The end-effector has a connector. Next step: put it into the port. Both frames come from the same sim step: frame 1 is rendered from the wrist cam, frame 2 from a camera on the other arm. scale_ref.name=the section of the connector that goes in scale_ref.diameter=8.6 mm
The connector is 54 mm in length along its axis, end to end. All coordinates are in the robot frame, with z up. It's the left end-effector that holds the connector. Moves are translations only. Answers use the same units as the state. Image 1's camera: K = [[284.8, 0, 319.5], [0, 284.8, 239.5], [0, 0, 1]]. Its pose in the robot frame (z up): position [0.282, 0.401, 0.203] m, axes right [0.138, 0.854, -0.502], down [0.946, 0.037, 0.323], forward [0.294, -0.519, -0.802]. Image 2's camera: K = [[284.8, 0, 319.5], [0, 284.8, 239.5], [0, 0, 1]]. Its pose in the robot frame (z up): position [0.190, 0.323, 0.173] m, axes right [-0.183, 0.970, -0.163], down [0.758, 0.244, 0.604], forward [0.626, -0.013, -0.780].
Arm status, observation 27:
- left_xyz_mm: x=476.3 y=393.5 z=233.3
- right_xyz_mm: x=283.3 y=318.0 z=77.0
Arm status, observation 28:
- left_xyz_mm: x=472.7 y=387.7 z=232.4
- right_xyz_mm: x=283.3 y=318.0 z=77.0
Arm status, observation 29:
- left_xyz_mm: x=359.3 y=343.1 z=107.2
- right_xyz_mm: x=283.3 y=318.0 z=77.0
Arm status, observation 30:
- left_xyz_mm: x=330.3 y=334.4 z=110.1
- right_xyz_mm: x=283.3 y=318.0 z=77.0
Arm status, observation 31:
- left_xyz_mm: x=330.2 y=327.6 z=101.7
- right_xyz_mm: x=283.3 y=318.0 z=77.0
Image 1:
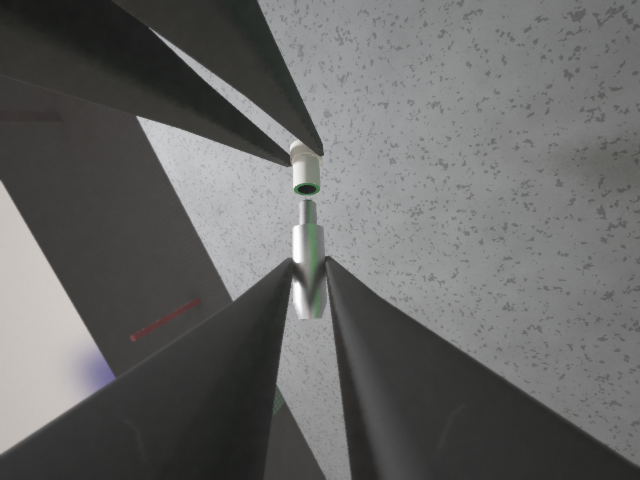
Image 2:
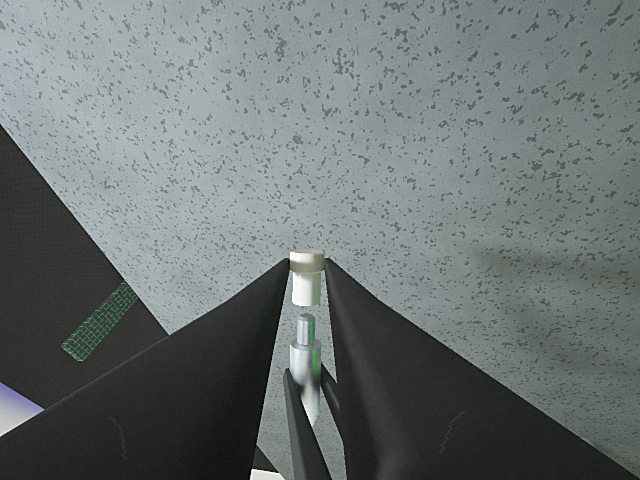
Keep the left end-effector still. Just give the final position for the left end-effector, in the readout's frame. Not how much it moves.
x=330.2 y=327.6 z=101.7
